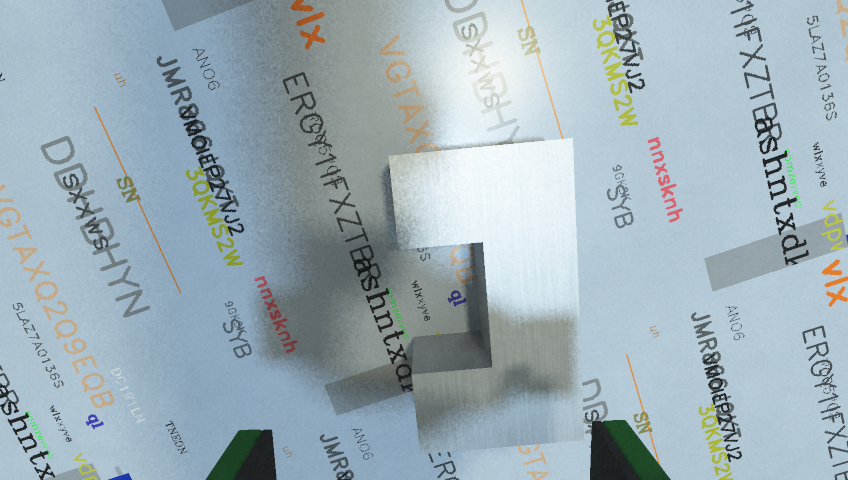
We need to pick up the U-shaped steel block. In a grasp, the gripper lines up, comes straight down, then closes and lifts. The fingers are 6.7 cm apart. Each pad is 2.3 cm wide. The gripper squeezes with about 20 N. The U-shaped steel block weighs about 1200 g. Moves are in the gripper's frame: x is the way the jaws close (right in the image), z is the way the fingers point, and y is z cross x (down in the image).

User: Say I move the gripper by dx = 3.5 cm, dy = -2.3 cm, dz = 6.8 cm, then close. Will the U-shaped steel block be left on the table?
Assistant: No.
